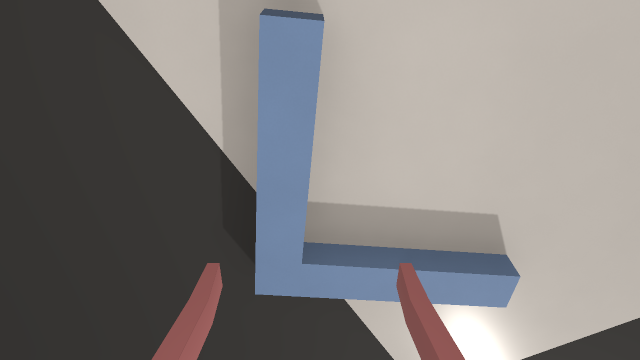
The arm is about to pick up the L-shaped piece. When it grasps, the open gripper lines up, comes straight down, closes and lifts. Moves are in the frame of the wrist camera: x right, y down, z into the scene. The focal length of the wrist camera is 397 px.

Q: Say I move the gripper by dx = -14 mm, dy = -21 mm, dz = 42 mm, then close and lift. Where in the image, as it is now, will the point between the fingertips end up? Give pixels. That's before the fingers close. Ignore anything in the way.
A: [283, 208]

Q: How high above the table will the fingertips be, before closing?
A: 27 mm

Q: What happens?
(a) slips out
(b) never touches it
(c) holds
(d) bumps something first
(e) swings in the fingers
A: b

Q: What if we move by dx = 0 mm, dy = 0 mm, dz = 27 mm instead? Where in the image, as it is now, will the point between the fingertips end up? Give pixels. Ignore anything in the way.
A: [311, 259]

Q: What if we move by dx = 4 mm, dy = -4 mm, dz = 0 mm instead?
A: [321, 262]

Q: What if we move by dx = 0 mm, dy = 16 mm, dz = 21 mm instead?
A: [311, 301]

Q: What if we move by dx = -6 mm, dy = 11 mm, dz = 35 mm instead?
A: [299, 279]
